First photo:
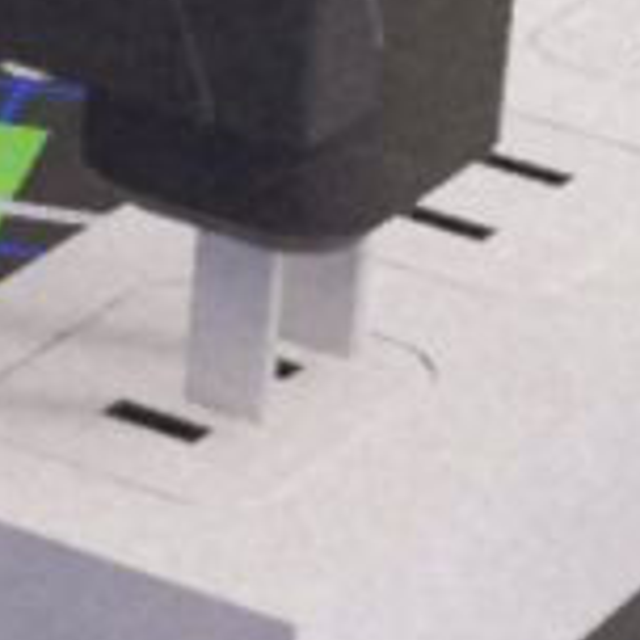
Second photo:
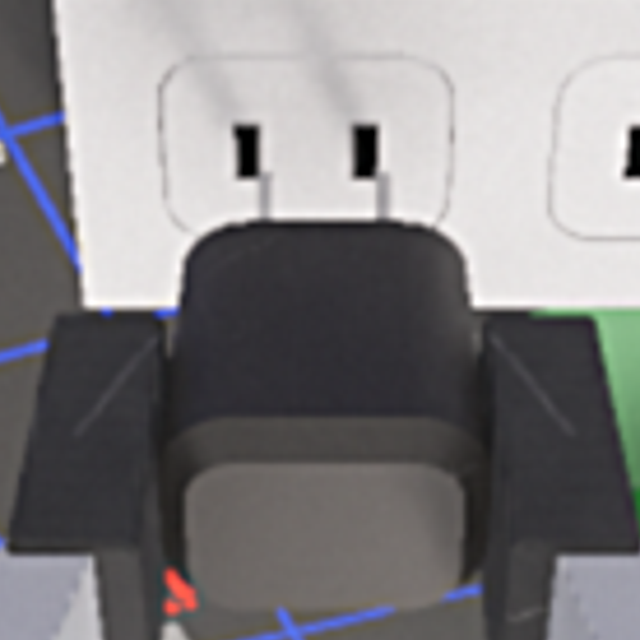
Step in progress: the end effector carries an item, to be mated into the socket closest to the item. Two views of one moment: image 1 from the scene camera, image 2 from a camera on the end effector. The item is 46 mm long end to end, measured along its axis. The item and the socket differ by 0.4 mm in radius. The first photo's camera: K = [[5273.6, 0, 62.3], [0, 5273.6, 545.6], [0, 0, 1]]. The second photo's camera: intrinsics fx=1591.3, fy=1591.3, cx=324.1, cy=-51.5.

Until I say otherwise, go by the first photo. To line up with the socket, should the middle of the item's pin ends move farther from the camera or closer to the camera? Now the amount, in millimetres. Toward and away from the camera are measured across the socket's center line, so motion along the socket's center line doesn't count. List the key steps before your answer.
The first photo: tip at [272, 380], socket at [203, 389]
The second photo: tip at [324, 191], socket at [306, 151]
Let g be the gap along the axis, d the offset away from the first photo's camera, and s the offset to the right in the first photo
s ≈ 4.8 mm
In the first photo it looks 1.0 mm out along the axis: 0.89 g + 0.45 d = 1.0
In the second photo it looks 2.0 mm across the axis (right is positive): 0.87 d + 0.49 s = 2.0
Solving: g = 1.3 mm, d = -0.4 mm
So: farther, 0.4 mm
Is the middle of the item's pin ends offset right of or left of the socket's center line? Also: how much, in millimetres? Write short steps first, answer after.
Tip at [272, 380], socket at [203, 389]
Gap along the axis ≈ 1.3 mm
Pushed straight in, it lands at [270, 397]
Its miss has a component of 67.9 px right
Scale that way ≈ 14.06 px/mm
Offset = 67.9 / 14.06 = 4.8 mm
So: right, 4.8 mm
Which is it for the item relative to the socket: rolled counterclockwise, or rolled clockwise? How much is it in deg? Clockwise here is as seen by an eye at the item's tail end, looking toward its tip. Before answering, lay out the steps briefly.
Across its tip, its midline runs from [234, 367] to [310, 393]
Matched to the socket, that would run from [234, 367] to [310, 393]
So it's rolled about 0°
So: 0 degrees
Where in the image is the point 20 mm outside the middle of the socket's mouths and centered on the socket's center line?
[223, 132]
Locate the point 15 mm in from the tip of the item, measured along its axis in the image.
[288, 188]
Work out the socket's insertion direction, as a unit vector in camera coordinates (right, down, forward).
[-0.06, 0.88, 0.48]
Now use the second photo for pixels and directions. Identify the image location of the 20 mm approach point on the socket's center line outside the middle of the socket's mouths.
[304, 277]
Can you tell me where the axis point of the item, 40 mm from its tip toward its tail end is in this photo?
[324, 482]
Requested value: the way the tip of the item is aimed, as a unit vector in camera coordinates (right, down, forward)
[0.00, -0.51, 0.86]
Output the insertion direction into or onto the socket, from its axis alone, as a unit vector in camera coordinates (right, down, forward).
[0.00, -0.51, 0.86]
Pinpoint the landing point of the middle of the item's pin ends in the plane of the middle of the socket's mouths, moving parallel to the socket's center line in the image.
[324, 183]
